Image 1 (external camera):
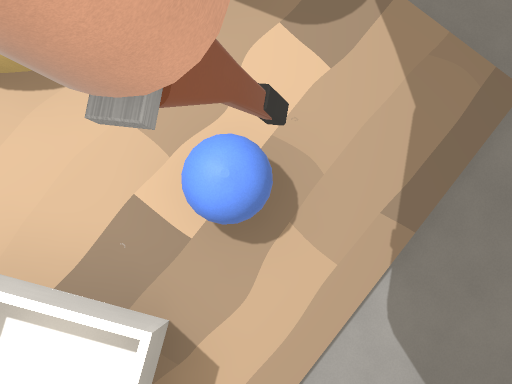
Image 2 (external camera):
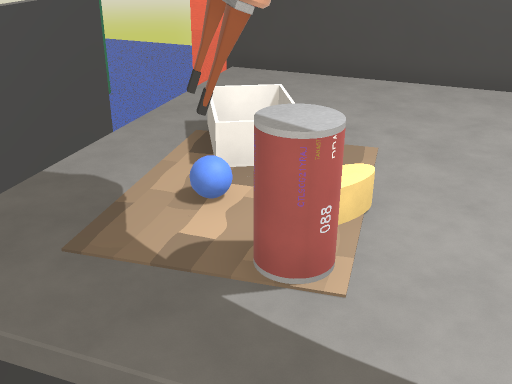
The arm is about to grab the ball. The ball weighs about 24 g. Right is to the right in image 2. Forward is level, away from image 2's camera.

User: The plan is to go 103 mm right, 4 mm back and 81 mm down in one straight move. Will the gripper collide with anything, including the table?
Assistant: Yes
